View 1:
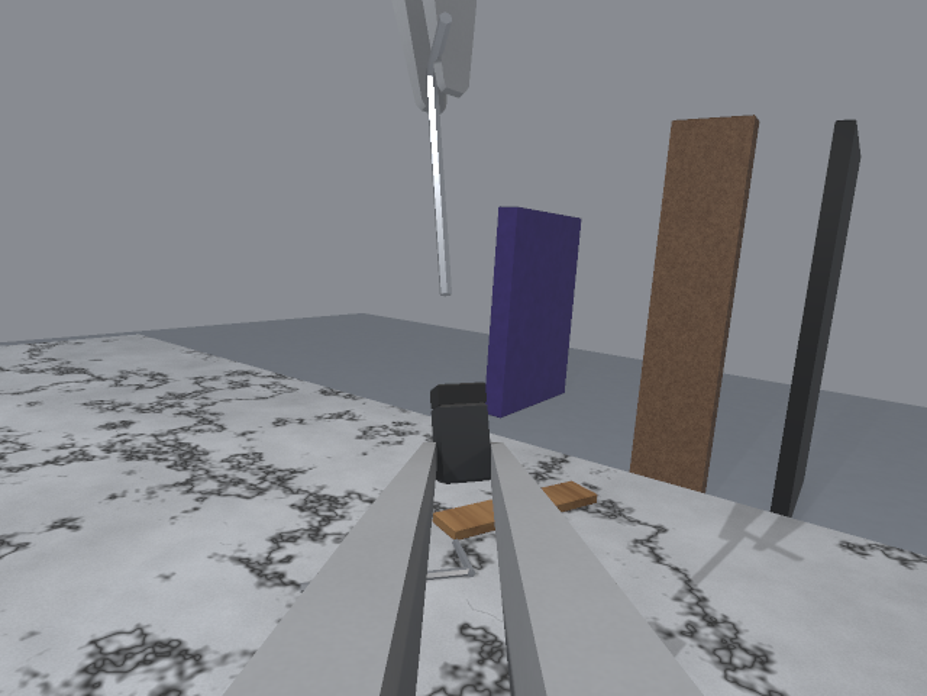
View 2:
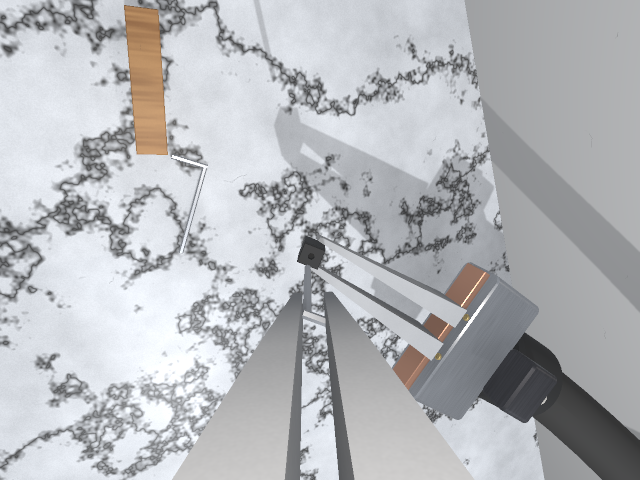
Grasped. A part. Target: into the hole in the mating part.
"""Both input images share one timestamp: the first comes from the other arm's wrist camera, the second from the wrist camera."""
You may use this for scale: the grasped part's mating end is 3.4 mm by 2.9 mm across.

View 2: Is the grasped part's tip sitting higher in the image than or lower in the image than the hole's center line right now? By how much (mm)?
Lower, 0.3 mm

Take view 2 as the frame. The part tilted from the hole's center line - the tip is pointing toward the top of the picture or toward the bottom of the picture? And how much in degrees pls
0°

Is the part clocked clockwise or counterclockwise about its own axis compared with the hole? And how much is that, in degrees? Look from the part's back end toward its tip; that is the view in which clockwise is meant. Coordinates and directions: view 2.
Unclear from this view: probably between 26° clockwise and 14° counterclockwise. A closer look or another angle would help.

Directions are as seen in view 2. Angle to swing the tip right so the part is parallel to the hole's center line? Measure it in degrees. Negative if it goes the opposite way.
1
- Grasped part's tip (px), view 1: [446, 294]
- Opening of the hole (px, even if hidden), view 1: [456, 385]
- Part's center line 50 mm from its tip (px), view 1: [434, 120]
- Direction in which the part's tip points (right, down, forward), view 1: [0.07, 0.99, -0.15]
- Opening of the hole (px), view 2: [311, 256]
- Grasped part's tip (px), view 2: [307, 267]
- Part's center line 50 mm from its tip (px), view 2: [307, 301]
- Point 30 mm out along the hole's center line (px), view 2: [310, 269]
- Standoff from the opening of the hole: 24.5 mm
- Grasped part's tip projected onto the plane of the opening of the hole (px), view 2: [308, 257]
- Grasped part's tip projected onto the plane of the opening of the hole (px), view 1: [452, 386]

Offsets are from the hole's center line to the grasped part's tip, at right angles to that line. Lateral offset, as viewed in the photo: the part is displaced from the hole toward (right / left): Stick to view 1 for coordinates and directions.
Left

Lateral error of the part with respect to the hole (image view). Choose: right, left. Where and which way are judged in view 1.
Left
